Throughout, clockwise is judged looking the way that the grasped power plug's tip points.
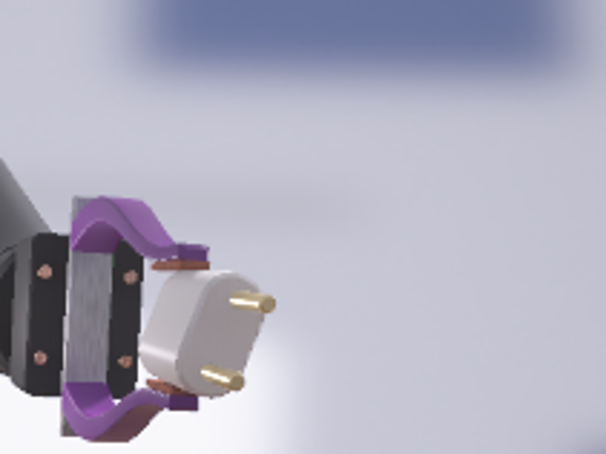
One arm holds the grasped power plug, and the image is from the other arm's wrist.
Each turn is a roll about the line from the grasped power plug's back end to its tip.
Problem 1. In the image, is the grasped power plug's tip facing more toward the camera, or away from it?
Toward
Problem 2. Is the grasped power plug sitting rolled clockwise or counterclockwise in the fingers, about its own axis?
Counterclockwise
